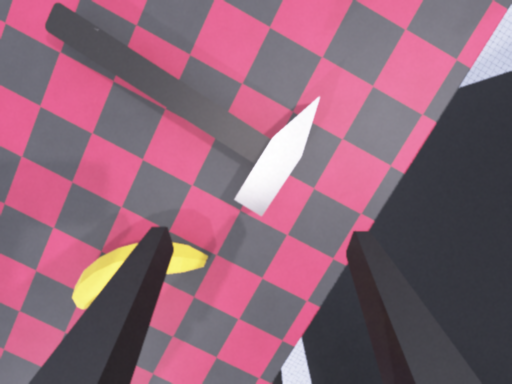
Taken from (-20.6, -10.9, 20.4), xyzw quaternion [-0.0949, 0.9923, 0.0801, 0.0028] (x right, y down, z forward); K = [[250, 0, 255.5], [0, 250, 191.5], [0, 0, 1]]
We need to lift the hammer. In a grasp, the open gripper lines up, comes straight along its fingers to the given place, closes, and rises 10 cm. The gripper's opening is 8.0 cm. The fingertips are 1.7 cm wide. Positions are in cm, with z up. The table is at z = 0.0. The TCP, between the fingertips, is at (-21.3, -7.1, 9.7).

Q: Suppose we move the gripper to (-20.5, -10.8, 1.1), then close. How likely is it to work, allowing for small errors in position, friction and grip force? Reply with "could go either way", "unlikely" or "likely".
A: could go either way

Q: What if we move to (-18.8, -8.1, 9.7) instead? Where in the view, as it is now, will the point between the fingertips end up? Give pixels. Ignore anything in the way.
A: (209, 206)

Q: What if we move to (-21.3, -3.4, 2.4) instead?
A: (251, 251)
